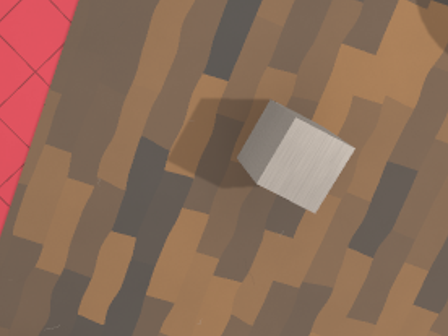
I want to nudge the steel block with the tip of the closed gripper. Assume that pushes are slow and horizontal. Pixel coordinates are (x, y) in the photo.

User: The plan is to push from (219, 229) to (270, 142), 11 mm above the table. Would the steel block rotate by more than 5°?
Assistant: Yes

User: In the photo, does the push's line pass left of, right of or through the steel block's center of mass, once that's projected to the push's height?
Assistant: Left of it

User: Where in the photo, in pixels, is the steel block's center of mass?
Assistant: (291, 153)

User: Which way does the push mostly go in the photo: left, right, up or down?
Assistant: up
